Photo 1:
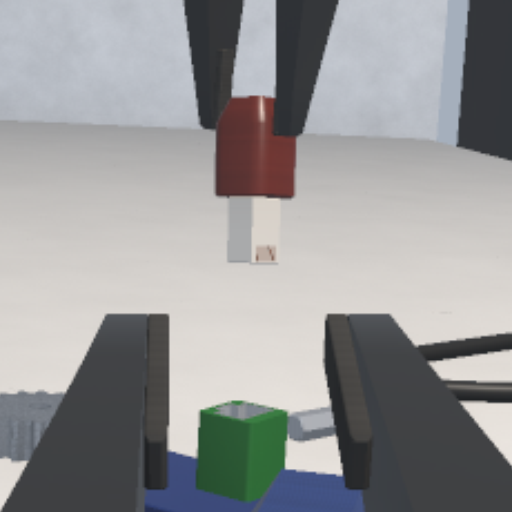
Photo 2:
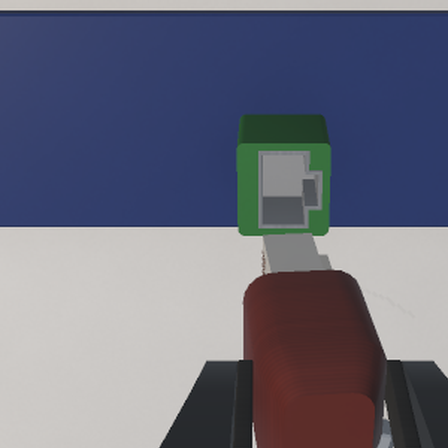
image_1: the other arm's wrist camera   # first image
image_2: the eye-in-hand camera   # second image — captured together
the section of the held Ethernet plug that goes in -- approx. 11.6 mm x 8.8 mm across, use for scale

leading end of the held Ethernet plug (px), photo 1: (253, 263)
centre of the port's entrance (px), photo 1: (244, 411)
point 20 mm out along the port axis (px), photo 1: (249, 327)
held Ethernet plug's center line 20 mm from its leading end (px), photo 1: (255, 175)
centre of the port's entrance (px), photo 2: (283, 190)
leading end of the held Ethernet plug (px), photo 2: (286, 271)
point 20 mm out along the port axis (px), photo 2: (285, 232)
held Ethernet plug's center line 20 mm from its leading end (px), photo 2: (306, 349)
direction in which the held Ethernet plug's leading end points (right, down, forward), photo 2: [-0.11, -0.54, 0.84]
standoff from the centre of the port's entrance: 35 mm
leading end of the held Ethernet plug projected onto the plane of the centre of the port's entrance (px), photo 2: (283, 190)
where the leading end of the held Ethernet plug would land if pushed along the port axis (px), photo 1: (244, 411)
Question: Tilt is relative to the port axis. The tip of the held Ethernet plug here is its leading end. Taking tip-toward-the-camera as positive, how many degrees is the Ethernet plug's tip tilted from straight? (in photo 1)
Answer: 8 degrees
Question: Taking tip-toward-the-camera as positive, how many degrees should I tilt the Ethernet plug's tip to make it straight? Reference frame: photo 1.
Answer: -8 degrees
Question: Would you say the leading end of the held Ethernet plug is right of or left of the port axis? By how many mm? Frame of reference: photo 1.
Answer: 0 mm
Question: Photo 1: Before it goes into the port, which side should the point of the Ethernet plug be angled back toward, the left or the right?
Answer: It should be angled back toward the left.
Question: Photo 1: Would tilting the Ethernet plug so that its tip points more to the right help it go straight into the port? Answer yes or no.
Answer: no
